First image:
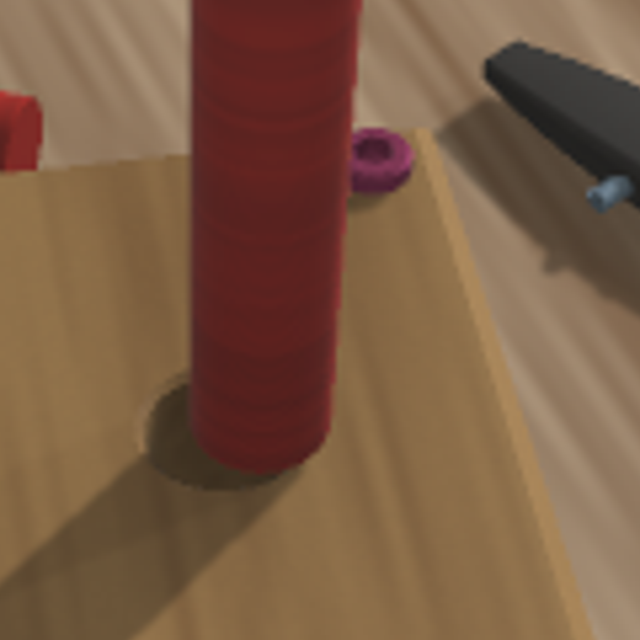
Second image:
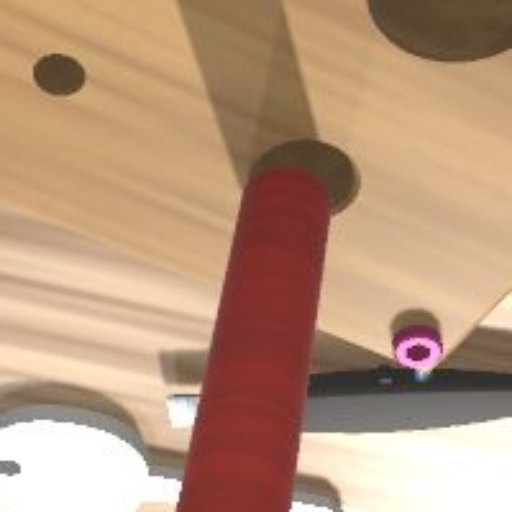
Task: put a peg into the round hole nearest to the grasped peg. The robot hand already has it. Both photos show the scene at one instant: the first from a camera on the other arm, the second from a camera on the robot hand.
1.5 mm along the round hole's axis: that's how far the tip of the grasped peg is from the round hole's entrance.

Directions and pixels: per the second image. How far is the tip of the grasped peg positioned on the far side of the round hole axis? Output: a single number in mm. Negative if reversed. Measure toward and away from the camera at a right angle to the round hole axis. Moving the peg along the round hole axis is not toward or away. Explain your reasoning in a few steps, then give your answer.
The second image: tip at [286, 203], round hole at [304, 181]
The first image: tip at [260, 414], round hole at [222, 426]
Let g be the gap along the axis, d the offset away from the second image's camera, and s the offset to the right in the second image
s ≈ -1.9 mm
In the second image it looks 2.2 mm out along the axis: 0.67 g + 0.74 d + 0.01 s = 2.2
In the first image it looks 2.4 mm across the axis (right is positive): 0.76 d - 0.65 s = 2.4
Solving: g = 1.6 mm, d = 1.5 mm
Final answer: 1.5

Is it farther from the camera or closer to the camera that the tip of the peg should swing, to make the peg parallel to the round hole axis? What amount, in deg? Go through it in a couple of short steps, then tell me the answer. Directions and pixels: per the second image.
If it were straight, the peg would be seen about 43° from end-on
It's seen about 39° from end-on
Its rear end leans 43 - 39 = 4° closer to the camera, so its tip points farther from the camera
Final answer: closer, 4 degrees

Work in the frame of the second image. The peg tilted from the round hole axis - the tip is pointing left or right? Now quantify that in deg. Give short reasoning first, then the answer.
Tip at [286, 203]
30 mm back along its center line: [250, 414]
If it were straight, that would be at [288, 434]
The difference has a component of 37.3 px left
At about 11.36 px/mm, that's 37.3 / 11.36 = 3.3 mm
Its rear end leans asin(3.3 / 30) = 6° that way, so its tip points right
Final answer: right, 6 degrees

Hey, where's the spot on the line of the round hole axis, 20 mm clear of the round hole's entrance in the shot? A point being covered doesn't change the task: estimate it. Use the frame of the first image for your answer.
[223, 196]

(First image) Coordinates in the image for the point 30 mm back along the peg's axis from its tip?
[271, 98]

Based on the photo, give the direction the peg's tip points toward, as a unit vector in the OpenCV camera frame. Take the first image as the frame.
[0.04, 0.56, 0.83]

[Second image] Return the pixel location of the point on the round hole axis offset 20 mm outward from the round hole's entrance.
[307, 325]

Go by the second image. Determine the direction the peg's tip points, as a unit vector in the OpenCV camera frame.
[0.17, -0.63, 0.76]

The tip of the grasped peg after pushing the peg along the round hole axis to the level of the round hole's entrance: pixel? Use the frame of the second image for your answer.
[286, 193]

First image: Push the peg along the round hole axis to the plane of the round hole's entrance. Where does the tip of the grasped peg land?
[260, 431]
